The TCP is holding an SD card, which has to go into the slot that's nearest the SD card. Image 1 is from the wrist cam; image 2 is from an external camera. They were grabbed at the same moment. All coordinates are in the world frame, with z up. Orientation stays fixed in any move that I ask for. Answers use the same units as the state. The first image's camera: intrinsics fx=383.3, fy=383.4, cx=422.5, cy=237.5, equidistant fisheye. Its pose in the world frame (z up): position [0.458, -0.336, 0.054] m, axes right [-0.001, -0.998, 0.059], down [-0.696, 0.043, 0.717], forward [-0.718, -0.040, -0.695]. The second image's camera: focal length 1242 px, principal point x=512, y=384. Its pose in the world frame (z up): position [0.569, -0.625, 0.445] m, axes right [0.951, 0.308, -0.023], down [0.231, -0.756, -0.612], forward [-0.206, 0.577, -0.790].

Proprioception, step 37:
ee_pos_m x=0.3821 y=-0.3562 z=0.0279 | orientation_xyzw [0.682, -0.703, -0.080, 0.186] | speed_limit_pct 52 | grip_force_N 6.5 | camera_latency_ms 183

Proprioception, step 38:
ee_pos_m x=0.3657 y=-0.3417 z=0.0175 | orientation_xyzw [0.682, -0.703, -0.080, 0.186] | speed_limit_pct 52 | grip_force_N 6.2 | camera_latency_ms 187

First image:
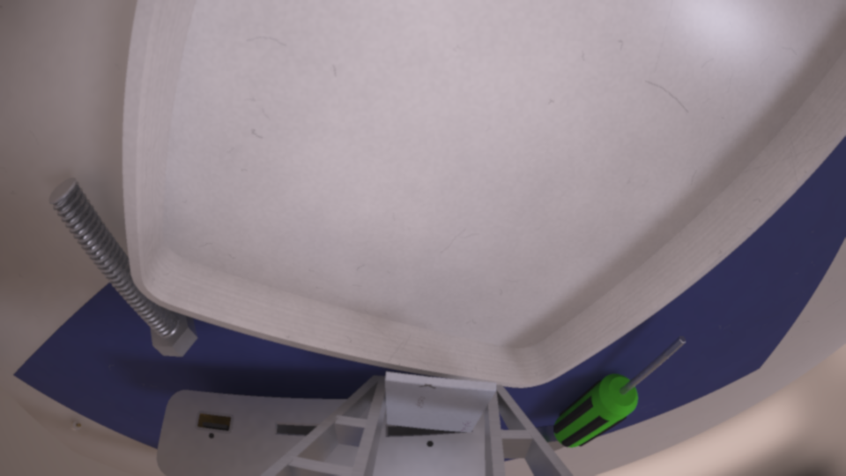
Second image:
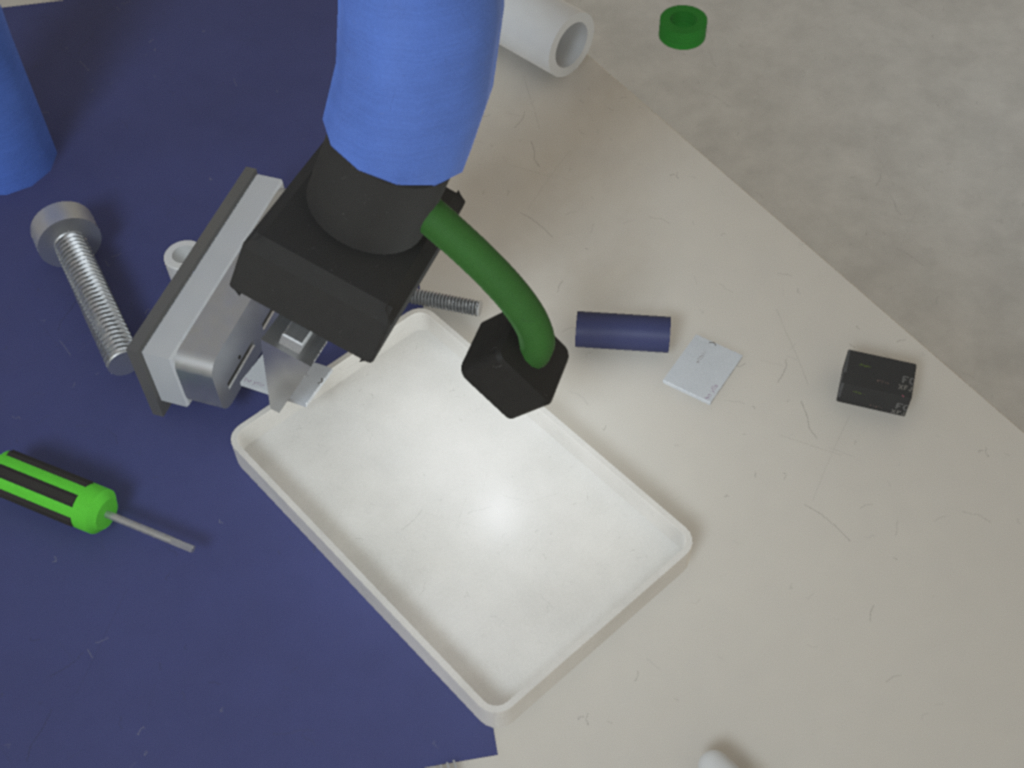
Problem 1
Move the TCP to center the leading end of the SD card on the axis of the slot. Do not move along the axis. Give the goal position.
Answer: x=0.3657 y=-0.3417 z=0.0166
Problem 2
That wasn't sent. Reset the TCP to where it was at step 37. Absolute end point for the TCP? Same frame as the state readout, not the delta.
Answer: x=0.3821 y=-0.3562 z=0.0279
